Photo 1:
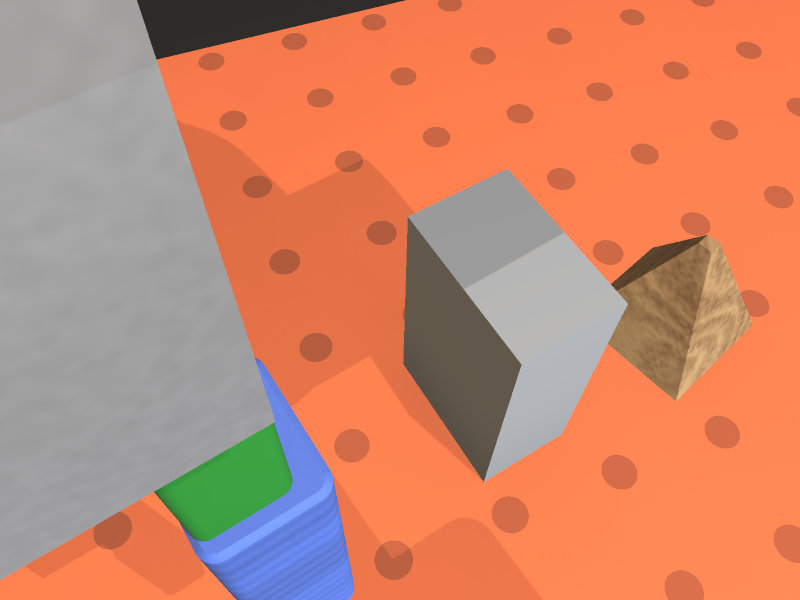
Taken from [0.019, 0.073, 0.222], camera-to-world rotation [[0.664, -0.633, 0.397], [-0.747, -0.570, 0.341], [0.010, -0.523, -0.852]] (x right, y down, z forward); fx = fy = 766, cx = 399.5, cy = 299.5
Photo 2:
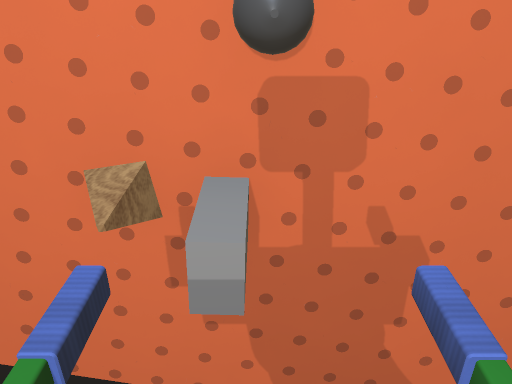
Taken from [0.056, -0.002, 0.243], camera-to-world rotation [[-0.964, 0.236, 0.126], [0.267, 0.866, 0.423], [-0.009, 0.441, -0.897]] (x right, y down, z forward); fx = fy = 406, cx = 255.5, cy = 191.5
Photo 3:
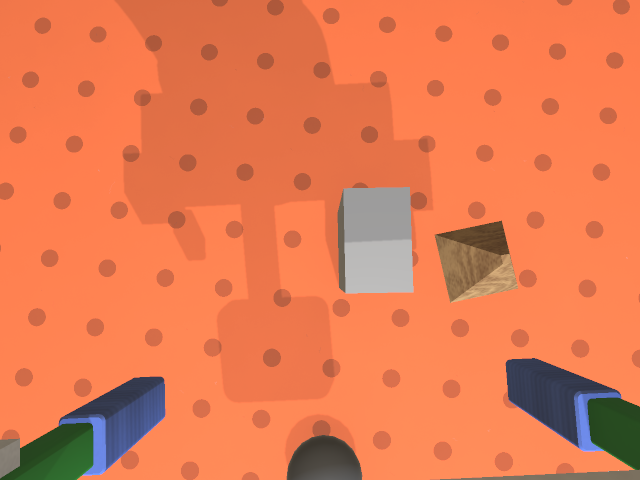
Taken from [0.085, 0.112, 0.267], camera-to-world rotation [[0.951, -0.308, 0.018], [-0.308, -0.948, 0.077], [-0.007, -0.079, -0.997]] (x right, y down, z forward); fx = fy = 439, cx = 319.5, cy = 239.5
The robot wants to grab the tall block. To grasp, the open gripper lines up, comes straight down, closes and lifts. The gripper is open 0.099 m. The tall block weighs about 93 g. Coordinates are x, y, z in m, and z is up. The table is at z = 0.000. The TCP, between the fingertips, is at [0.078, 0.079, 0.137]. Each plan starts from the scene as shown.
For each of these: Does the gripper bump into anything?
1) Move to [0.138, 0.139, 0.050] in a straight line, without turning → No.
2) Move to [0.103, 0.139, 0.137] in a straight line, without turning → No.
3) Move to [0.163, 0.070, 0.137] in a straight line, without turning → No.
